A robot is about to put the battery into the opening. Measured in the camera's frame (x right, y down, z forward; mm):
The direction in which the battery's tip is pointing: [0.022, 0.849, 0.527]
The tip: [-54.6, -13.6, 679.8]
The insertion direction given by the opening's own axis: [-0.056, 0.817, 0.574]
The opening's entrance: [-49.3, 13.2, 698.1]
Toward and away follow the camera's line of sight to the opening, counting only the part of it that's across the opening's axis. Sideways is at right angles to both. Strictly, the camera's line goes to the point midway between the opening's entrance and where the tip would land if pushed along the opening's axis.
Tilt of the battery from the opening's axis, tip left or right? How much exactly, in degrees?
4° right

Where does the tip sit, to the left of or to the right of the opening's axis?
left

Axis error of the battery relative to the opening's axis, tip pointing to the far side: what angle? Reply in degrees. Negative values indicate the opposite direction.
-4

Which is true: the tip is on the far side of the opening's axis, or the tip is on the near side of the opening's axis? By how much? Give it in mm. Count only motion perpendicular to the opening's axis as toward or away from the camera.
0.8 mm to the far side
